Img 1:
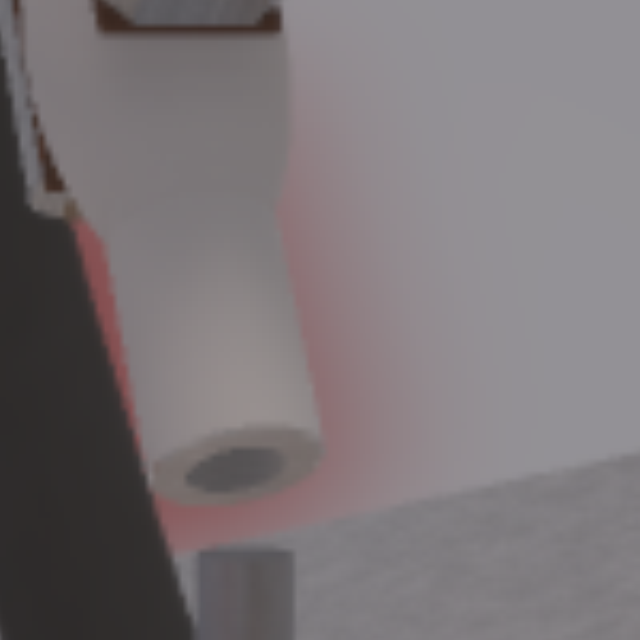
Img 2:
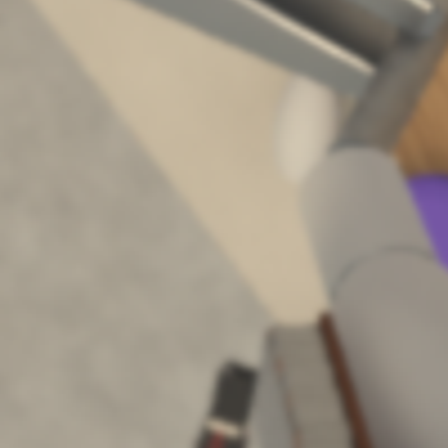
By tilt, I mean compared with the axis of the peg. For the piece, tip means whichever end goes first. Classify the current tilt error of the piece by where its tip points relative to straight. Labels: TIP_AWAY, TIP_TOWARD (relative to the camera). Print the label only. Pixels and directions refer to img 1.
TIP_TOWARD

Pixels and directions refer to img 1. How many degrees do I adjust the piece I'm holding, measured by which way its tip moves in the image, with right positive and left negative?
-11°

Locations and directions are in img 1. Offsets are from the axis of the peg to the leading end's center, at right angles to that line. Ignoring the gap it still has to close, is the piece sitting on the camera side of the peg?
No

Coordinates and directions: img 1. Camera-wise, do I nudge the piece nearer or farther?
nearer
